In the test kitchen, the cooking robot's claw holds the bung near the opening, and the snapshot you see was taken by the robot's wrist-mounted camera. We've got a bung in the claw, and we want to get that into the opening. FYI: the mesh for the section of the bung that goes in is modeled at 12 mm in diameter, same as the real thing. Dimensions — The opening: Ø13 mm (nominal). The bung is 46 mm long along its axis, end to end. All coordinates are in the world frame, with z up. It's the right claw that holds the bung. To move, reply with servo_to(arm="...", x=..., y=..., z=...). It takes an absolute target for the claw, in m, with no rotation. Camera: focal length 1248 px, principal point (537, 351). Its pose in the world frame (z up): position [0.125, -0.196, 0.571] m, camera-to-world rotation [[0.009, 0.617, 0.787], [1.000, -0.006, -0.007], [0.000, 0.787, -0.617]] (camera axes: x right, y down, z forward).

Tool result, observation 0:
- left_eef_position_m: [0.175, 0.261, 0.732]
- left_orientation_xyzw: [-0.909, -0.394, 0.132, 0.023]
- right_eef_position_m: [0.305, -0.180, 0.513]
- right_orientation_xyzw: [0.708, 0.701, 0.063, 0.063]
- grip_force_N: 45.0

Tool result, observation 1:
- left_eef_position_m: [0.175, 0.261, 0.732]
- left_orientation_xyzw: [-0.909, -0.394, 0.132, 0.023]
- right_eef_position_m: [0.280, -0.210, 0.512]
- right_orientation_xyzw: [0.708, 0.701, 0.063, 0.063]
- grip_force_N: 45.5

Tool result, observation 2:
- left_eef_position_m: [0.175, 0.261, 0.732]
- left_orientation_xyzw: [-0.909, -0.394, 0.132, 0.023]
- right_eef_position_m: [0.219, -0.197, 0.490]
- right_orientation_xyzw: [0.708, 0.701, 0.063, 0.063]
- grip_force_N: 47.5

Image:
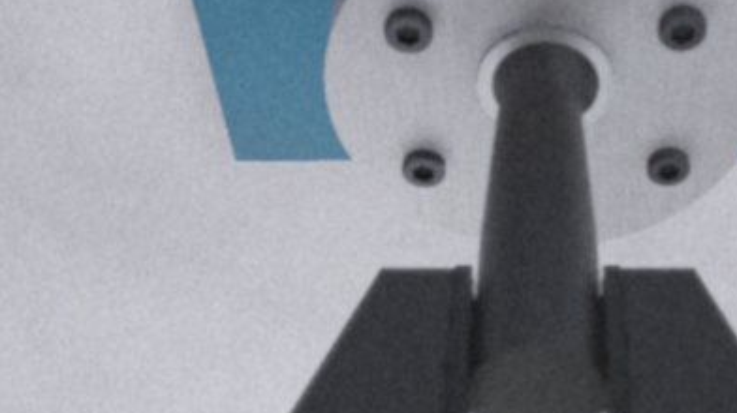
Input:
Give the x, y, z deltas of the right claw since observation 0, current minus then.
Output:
[-0.086, -0.017, -0.023]
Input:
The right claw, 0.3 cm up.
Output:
servo_to(arm="right", x=0.219, y=-0.197, z=0.493)
